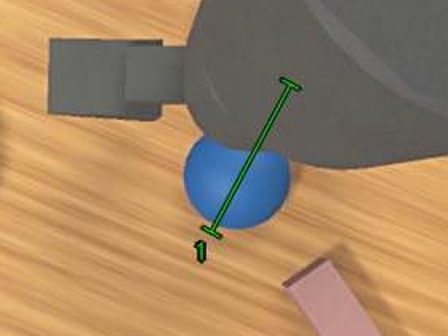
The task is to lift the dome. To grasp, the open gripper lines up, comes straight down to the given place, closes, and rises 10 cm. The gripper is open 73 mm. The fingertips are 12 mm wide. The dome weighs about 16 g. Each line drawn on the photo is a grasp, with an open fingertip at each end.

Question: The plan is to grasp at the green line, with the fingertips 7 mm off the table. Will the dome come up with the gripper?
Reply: Yes.
